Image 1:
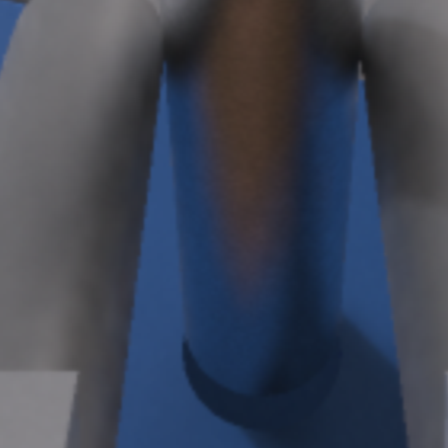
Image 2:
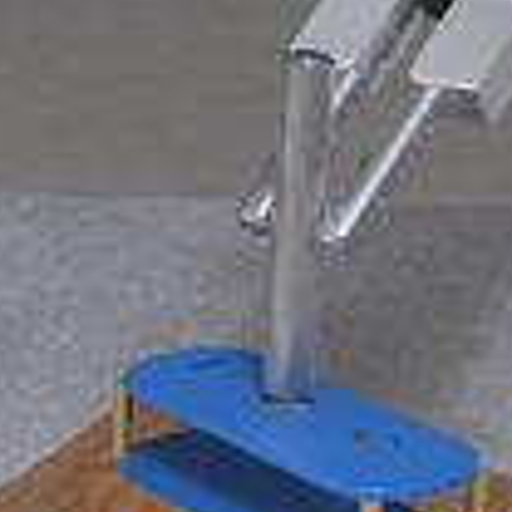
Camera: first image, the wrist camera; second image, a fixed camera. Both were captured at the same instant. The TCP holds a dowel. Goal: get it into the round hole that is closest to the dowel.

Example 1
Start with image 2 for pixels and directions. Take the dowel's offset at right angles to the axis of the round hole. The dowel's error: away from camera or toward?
Toward the camera.
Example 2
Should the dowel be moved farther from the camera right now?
Yes
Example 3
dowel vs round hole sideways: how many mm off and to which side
0.6 mm, left
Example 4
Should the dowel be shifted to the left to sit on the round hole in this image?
No
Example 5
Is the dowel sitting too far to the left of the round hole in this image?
Yes
